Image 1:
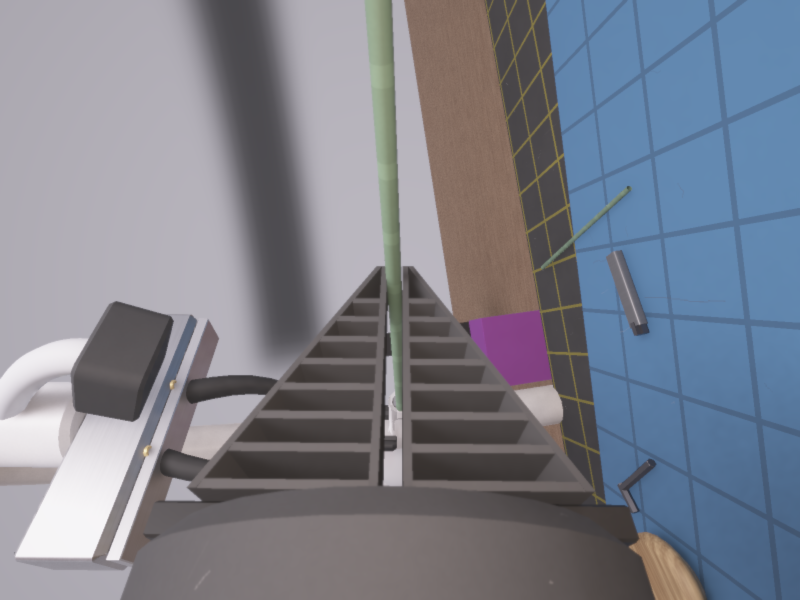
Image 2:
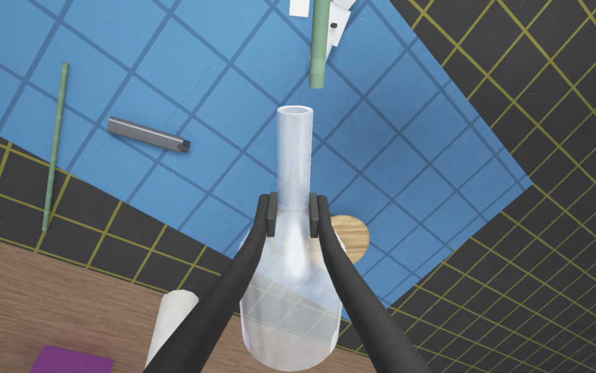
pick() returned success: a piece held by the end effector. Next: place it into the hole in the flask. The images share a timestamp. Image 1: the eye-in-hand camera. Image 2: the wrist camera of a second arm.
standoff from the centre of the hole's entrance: 7 mm
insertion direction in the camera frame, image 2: [-0.02, 0.88, 0.48]
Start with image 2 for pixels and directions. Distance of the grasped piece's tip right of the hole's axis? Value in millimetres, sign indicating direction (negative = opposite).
6
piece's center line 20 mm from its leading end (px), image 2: (321, 7)
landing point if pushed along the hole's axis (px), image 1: (400, 413)
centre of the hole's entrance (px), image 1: (400, 401)
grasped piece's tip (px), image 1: (401, 406)
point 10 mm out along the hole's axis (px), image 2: (295, 75)
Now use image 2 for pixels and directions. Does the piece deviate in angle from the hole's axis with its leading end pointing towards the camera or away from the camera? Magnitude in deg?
away, 2°
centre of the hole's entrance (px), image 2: (295, 110)
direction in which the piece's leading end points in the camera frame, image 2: [-0.04, 0.86, 0.51]
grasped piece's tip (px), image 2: (316, 86)
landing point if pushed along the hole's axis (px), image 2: (314, 110)
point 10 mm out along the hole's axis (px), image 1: (400, 391)
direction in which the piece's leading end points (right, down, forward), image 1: [0.03, 0.63, 0.78]
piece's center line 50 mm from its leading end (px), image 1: (397, 346)
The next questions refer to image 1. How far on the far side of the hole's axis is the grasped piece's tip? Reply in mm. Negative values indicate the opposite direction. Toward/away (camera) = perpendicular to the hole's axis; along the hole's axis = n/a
-6
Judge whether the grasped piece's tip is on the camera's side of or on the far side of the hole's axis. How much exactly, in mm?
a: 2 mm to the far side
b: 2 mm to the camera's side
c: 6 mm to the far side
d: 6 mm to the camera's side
d
